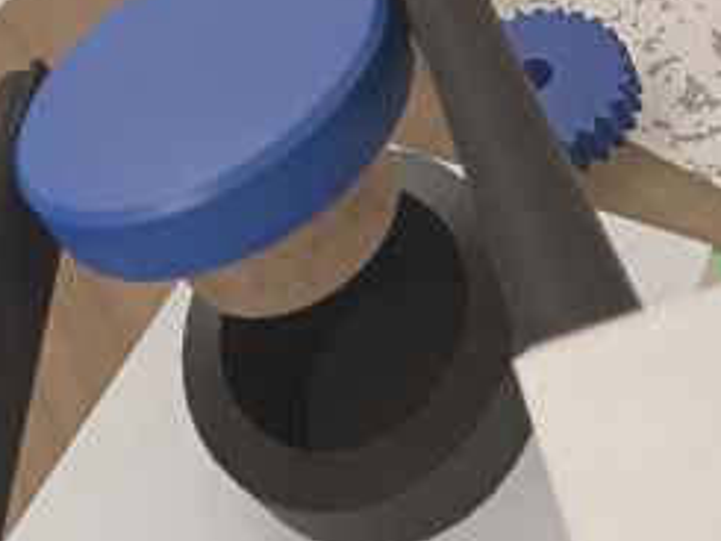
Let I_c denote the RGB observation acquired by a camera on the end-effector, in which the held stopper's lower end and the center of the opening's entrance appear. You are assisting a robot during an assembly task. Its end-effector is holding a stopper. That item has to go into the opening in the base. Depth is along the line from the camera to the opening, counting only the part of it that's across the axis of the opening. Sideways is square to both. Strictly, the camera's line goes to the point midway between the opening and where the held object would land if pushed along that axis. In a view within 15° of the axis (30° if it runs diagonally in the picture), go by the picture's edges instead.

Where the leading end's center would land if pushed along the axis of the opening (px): (328, 261)
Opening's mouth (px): (336, 302)
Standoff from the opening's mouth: 11.5 mm
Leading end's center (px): (287, 211)
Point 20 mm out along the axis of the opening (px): (258, 210)
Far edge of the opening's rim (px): (271, 222)
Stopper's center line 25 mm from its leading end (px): (194, 58)

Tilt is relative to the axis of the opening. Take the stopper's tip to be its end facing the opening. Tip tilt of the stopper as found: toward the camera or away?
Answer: As found, the tip is tilted 5.2° toward the camera.

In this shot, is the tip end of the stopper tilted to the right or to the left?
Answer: It's tilted to the left.
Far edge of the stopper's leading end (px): (239, 157)
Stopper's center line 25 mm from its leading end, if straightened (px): (181, 82)
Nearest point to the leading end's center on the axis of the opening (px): (293, 251)

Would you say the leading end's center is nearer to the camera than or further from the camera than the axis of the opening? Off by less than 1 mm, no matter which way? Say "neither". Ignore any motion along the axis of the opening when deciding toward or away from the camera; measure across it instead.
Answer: Further

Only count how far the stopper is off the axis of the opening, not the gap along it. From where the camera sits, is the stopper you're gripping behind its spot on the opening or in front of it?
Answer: Behind
